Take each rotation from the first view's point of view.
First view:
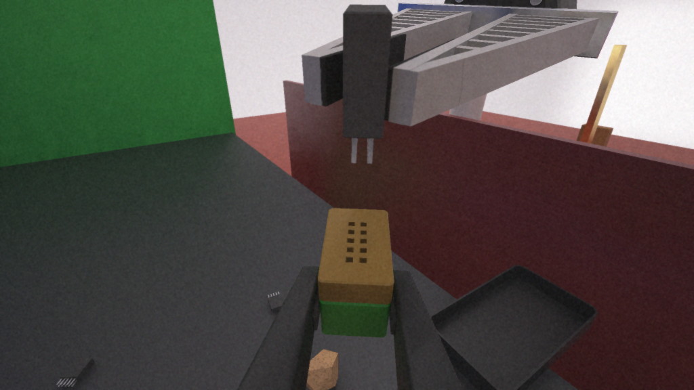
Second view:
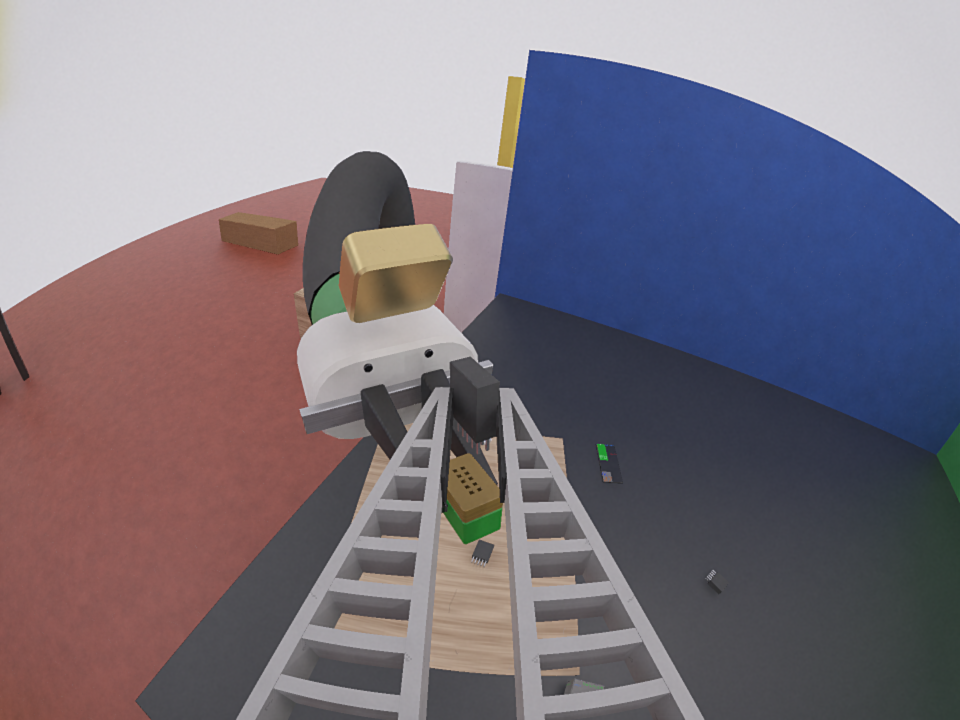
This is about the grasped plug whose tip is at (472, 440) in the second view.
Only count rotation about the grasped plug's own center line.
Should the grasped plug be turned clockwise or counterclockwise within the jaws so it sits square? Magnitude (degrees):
clockwise, 30 degrees
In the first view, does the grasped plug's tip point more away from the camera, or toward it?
away
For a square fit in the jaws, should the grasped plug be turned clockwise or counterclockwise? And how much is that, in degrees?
clockwise, 30 degrees
